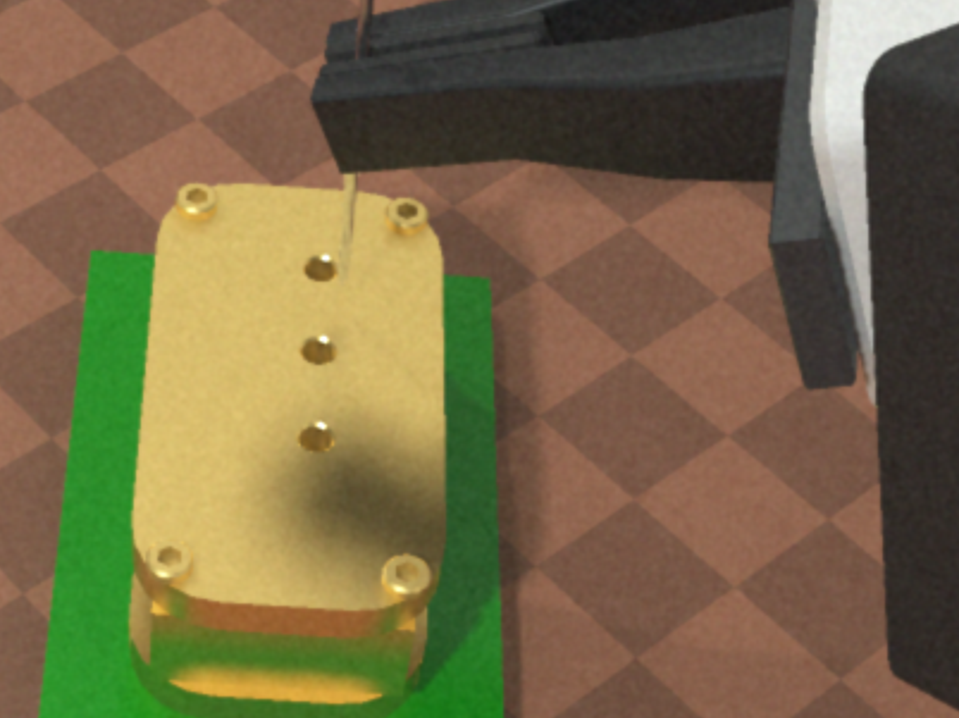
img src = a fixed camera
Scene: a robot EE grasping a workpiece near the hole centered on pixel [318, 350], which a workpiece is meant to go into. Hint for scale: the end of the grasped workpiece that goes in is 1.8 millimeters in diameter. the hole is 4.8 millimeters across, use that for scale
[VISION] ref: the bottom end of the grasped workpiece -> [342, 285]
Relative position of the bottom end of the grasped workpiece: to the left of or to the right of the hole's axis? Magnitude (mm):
2.3 mm right

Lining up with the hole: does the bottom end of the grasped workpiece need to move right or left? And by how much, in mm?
2.3 mm left
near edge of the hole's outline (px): [316, 362]
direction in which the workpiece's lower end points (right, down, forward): [-0.03, 0.61, 0.79]

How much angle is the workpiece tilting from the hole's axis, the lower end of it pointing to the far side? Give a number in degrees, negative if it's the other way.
0

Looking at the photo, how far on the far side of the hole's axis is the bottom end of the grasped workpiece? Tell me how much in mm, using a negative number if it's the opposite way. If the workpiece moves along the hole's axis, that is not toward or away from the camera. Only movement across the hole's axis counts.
9.0

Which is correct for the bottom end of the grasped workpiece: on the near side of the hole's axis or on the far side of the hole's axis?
far side
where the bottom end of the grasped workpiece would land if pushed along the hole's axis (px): [339, 307]
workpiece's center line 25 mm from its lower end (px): [353, 156]

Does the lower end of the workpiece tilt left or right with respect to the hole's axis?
right

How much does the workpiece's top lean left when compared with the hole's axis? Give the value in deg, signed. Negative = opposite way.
2
